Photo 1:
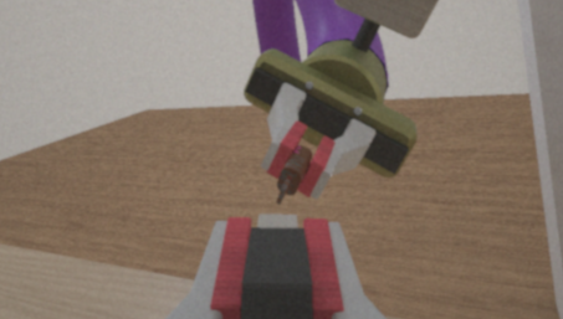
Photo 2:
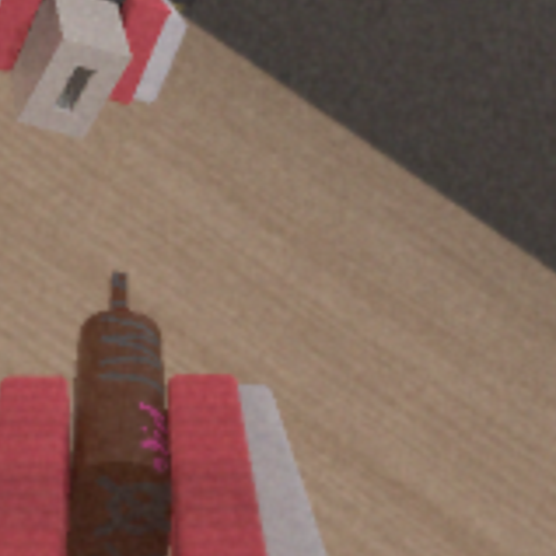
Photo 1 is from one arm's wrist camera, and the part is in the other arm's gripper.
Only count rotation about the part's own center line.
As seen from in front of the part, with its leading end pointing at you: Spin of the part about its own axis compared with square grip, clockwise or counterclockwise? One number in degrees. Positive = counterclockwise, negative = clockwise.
5.8

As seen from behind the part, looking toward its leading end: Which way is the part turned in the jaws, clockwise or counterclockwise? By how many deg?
clockwise, 5.8 degrees
